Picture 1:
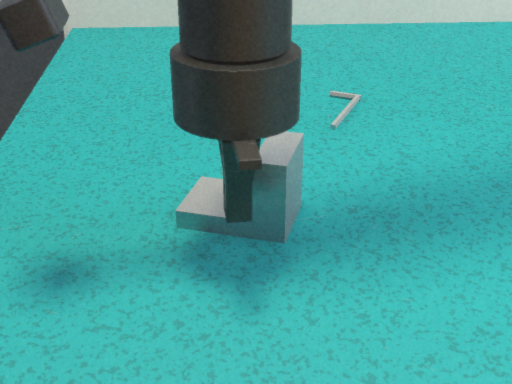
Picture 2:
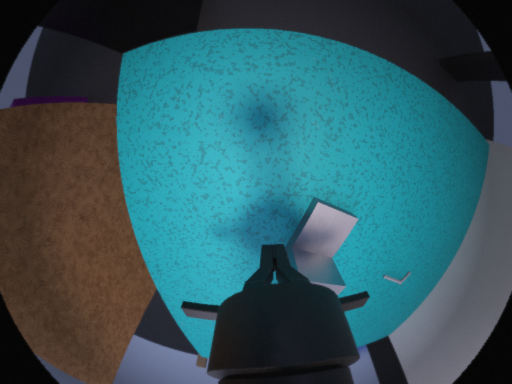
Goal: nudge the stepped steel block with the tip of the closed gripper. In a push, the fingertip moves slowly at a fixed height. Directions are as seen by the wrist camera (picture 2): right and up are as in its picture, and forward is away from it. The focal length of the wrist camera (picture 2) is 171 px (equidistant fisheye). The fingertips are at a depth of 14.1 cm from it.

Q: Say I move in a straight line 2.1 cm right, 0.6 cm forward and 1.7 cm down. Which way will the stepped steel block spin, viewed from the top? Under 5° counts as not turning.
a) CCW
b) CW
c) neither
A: a
